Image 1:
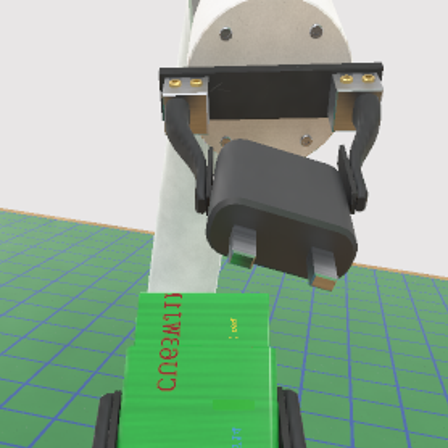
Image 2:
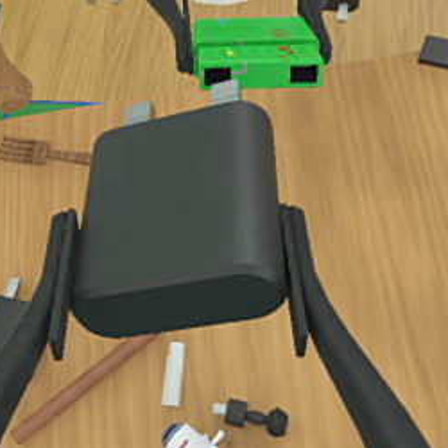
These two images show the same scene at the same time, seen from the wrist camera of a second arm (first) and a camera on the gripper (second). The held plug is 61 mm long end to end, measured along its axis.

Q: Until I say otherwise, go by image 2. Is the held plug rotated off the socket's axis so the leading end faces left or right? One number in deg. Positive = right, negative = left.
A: 4
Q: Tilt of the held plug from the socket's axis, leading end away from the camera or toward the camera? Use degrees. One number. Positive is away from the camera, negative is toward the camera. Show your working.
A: If it were straight, the held plug would be seen about 18° from end-on
It's seen about 40° from end-on
Its rear end leans 40 - 18 = 22° away from the camera, so its leading end points toward the camera
Answer: -22
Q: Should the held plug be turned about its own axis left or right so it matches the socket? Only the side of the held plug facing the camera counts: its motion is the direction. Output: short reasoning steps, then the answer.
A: Across its leading end, its midline runs from (130, 110) to (239, 83)
Matched to the socket, that would run from (126, 98) to (241, 96)
So it's rolled about 16° left
Answer: right
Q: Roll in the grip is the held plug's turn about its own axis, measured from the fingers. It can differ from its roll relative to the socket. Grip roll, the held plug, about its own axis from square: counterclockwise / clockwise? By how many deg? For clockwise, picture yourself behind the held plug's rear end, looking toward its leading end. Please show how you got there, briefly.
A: Across its leading end, its midline runs from (130, 110) to (239, 83)
Square in the fingers, that would run from (126, 97) to (241, 96)
So it's rolled about 17° counterclockwise
Answer: counterclockwise, 17°
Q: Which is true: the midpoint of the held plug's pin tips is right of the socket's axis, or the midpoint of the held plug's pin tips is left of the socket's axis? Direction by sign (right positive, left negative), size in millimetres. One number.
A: -19.8
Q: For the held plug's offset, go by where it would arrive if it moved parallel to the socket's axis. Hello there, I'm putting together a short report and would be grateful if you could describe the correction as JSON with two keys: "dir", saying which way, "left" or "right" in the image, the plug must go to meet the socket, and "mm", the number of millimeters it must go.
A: {"dir": "right", "mm": 19.8}
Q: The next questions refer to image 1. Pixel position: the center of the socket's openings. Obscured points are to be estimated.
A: (204, 300)
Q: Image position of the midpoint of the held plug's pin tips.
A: (282, 272)
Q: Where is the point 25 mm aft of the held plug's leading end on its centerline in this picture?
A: (280, 227)
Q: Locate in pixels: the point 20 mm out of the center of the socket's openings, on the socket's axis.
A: (206, 237)
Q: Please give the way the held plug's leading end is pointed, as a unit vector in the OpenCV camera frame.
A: [-0.08, 0.65, -0.75]
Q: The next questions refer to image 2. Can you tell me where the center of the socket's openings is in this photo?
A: (260, 75)
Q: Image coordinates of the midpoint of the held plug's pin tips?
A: (183, 97)
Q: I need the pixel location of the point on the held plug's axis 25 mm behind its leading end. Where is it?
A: (180, 170)
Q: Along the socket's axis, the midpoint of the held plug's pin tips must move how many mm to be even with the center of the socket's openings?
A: 10.3 mm
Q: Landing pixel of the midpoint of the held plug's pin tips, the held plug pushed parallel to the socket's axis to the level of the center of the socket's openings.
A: (184, 84)
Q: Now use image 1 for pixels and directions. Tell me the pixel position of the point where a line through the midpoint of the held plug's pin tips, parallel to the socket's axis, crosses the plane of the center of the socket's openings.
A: (283, 305)
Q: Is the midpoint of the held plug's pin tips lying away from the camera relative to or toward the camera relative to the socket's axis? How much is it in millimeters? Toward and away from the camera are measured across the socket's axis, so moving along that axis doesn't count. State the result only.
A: away, 2.3 mm
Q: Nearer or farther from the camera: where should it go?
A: nearer
